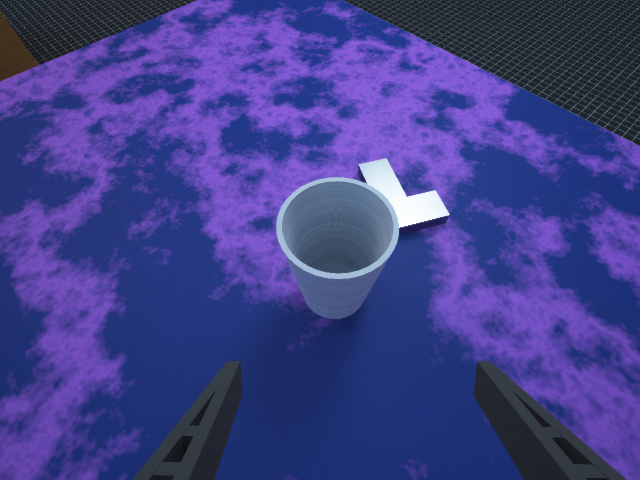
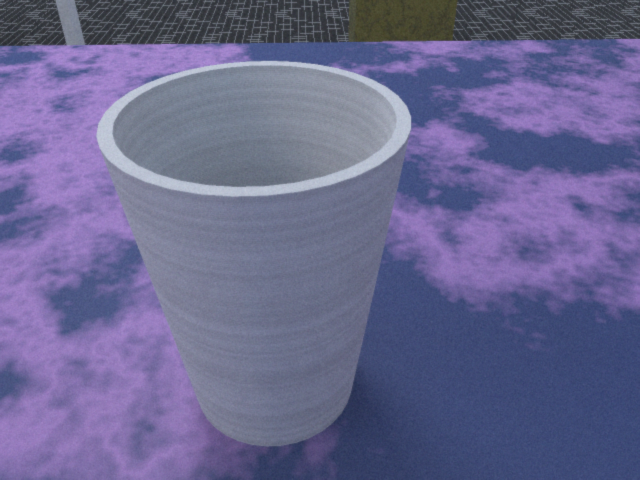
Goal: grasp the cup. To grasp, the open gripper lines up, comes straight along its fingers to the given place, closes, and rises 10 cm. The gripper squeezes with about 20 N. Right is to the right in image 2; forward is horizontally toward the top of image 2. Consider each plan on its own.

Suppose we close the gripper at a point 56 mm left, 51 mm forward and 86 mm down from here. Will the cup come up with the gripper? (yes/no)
no

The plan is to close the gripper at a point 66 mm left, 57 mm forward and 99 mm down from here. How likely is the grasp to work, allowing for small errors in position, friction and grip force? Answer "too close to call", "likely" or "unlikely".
likely

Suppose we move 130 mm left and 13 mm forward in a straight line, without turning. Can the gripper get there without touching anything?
Yes.
